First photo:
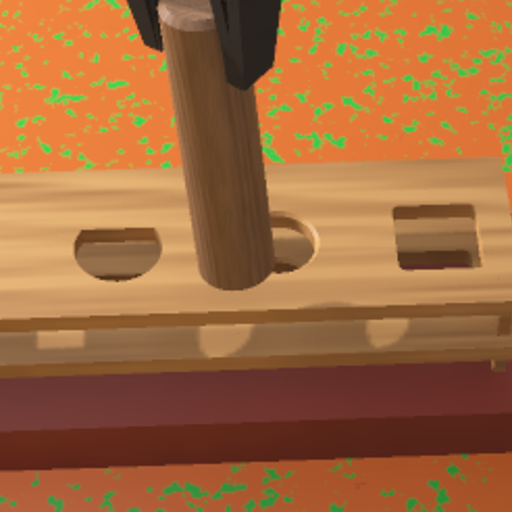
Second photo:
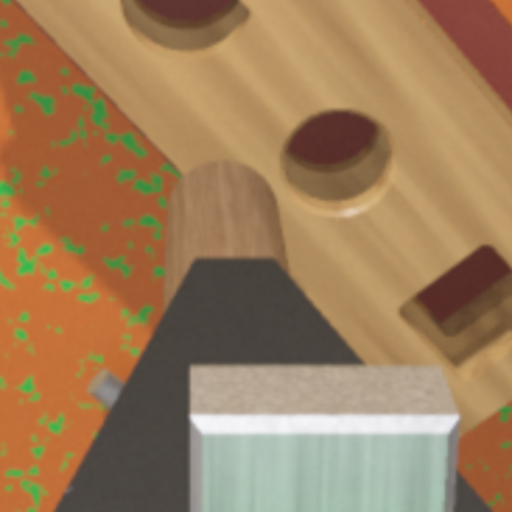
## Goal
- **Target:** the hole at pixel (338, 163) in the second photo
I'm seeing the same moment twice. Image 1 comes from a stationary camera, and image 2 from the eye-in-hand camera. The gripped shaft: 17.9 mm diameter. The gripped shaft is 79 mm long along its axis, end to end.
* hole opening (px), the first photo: [278, 242]
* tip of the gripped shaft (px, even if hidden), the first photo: [237, 267]
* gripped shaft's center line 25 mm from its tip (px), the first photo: [226, 188]
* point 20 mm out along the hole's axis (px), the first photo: [278, 184]
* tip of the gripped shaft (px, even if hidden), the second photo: [222, 210]
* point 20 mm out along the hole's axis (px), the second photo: [350, 211]
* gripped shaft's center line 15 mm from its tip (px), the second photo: [224, 239]
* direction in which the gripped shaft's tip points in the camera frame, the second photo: [0.00, -0.35, 0.94]
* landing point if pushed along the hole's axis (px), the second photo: [220, 183]
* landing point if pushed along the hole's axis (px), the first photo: [237, 299]
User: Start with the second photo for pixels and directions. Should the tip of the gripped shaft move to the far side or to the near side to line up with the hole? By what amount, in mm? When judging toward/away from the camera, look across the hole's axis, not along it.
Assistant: near side, 0.3 mm
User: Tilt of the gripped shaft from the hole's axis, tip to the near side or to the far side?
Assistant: far side
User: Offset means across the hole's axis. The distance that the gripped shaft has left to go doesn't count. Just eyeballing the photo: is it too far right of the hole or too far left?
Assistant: It's too far left.
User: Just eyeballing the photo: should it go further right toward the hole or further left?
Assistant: It should go further right.
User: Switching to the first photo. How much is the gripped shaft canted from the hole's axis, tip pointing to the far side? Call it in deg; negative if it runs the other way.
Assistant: -4
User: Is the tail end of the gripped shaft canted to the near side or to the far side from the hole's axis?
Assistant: far side
